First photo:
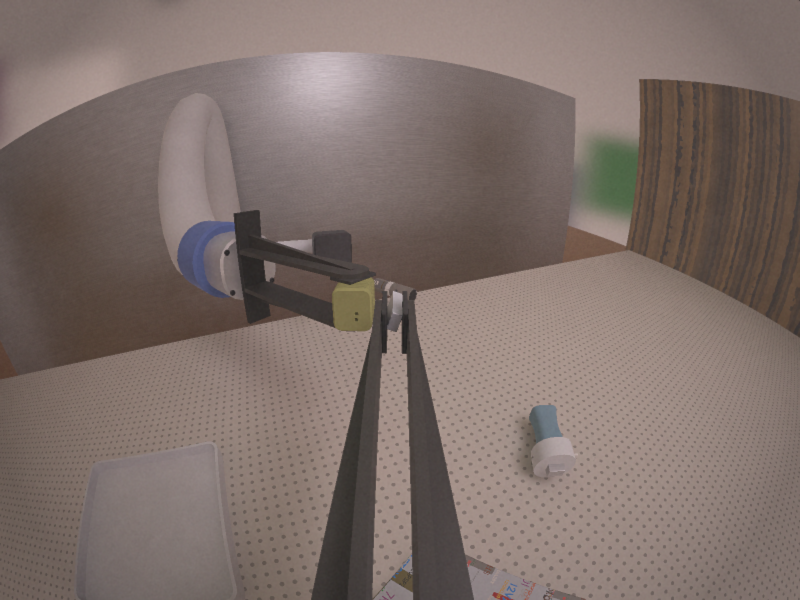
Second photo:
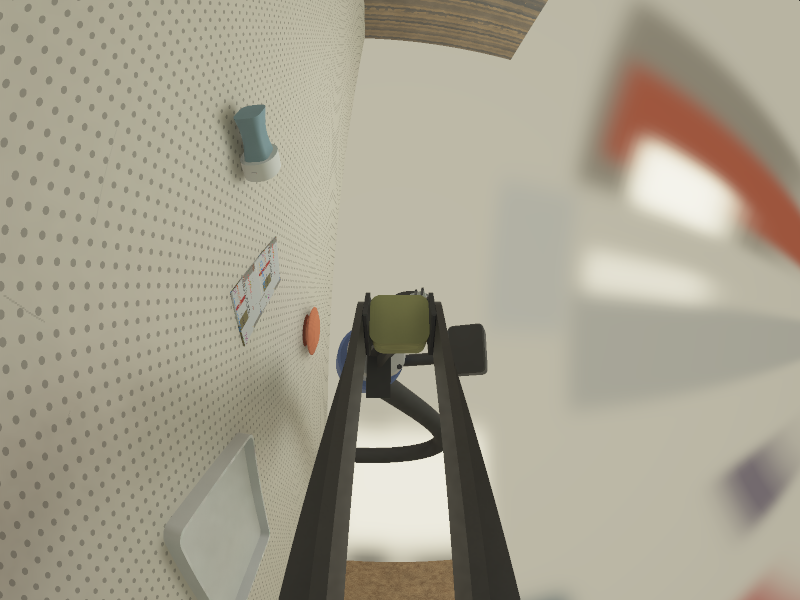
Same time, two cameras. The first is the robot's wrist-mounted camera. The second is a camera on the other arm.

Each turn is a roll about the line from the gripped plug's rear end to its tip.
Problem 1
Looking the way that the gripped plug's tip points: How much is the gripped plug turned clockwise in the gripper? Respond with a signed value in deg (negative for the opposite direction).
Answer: 19
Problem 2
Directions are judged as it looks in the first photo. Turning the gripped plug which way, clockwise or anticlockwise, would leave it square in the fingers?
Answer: anticlockwise
